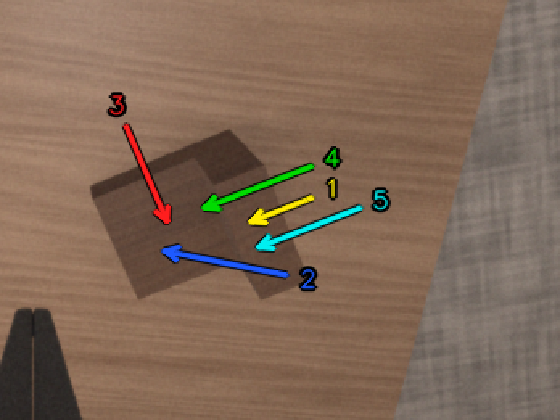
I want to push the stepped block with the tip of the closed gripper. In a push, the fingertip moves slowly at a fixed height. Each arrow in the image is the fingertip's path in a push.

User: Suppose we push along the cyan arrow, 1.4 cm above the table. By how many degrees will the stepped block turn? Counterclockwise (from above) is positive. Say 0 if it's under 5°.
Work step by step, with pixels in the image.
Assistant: The push goes from (360, 208) to (258, 247).
In the image, it goes mostly left.
The center of mass is at (207, 215).
The push's line passes below the center of mass.
Pushing left, below the center of mass, turns it clockwise.
Answer: -21
